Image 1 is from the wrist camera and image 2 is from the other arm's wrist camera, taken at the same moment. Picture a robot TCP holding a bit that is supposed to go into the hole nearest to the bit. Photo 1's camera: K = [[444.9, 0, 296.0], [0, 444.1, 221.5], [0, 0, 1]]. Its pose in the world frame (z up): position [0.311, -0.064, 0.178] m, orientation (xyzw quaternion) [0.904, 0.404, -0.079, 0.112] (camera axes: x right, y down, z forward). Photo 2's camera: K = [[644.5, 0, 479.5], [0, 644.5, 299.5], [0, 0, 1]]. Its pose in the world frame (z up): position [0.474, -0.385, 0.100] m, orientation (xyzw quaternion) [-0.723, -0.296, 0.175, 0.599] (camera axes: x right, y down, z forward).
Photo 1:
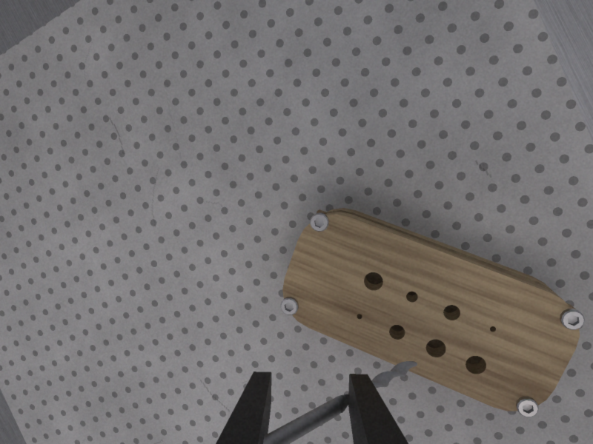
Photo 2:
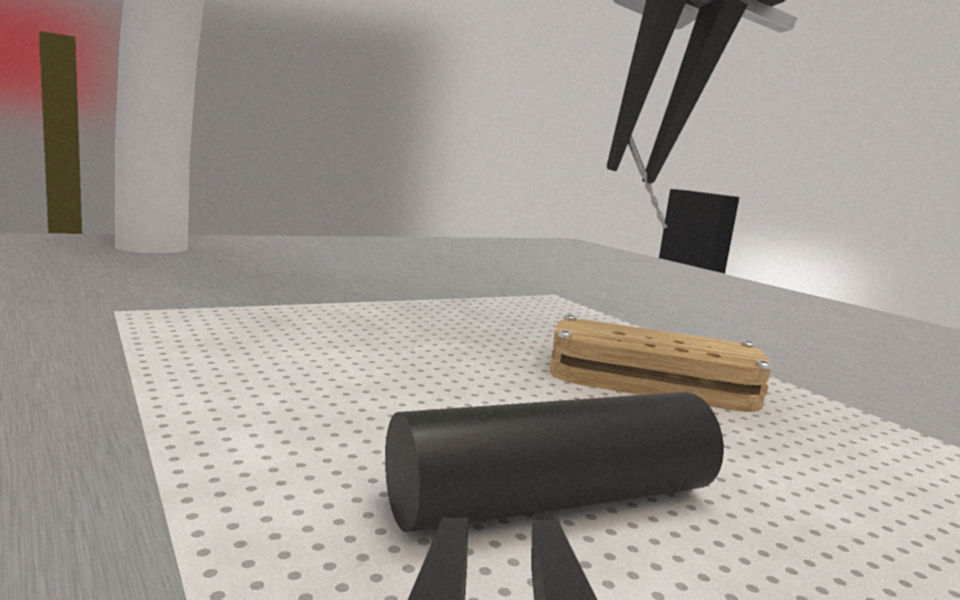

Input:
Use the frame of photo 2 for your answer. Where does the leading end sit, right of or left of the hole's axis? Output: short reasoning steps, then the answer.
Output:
Leading end at [664, 227], hole at [648, 337]
Gap along the axis ≈ 54.1 mm
Pushed straight in, it lands at [646, 337]
Its miss has a component of 2.1 px left
Scale that way ≈ 2.11 px/mm
Offset = 2.1 / 2.11 = 1.0 mm
Answer: left
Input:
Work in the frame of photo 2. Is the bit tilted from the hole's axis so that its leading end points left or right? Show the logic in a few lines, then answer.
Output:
Leading end at [664, 227]
30 mm back along its center line: [641, 168]
If it were straight, that would be at [675, 162]
The difference has a component of 32.5 px left
At about 2.23 px/mm, that's 32.5 / 2.23 = 14.6 mm
Its tail end leans asin(14.6 / 30) = 29° that way, so its leading end points right
Answer: right
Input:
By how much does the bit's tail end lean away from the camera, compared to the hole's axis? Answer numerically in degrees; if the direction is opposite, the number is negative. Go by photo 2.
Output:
-11
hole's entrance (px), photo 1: [412, 296]
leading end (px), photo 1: [411, 363]
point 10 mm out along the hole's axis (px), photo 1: [412, 305]
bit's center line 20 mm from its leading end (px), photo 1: [361, 392]
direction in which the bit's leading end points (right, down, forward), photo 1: [0.70, -0.06, 0.71]
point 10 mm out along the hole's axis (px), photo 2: [651, 318]
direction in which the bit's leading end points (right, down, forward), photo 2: [0.42, 0.88, 0.23]
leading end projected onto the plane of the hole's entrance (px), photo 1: [409, 295]
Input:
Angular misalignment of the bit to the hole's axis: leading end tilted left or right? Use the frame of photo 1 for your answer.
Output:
right
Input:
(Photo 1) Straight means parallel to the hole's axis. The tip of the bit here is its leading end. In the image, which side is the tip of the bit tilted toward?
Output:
Right
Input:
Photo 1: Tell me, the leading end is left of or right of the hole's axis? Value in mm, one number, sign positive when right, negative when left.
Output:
-0.9
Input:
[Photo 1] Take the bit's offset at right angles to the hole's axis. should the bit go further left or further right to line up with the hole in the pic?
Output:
further right
